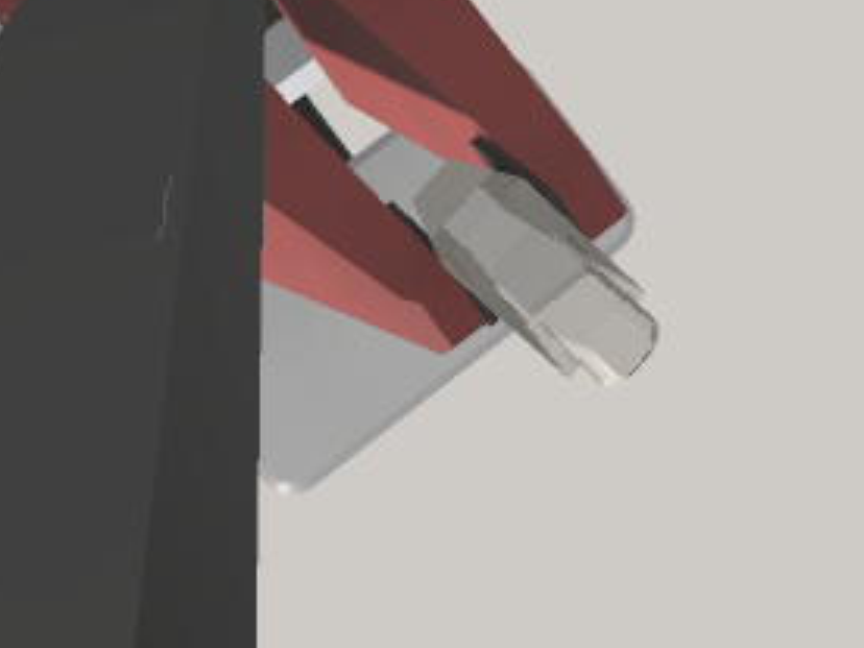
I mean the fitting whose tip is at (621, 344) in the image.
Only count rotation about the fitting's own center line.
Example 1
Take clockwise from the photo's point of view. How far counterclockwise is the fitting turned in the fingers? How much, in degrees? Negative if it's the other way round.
+12
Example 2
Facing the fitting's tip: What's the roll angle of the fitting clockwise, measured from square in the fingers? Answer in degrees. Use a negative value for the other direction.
-12
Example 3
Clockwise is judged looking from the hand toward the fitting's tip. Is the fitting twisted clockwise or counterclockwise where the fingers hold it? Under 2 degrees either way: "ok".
Clockwise
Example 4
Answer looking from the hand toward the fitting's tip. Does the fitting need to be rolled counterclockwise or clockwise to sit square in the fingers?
Counterclockwise
